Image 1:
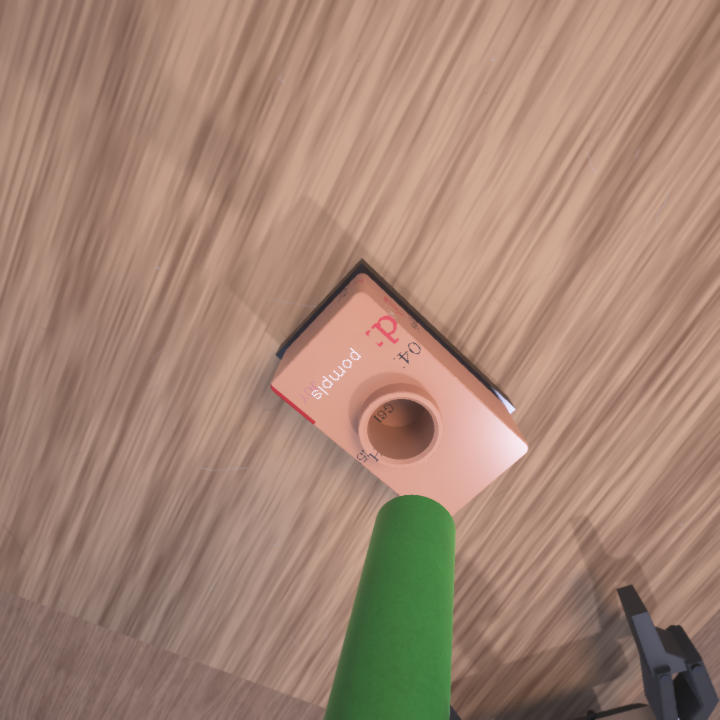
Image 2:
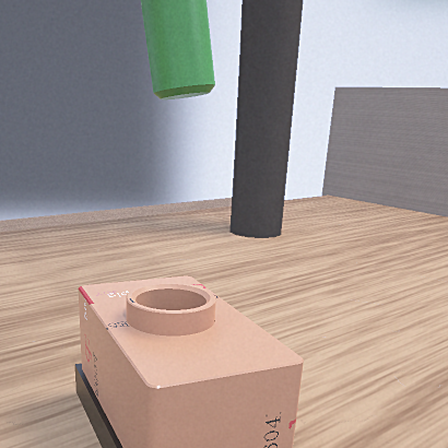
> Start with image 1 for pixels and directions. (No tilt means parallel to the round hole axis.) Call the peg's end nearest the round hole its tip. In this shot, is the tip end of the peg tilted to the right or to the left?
It's tilted to the right.
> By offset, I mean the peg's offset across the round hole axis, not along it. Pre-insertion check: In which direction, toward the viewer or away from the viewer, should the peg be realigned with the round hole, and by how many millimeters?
Away from the viewer, 7.7 mm
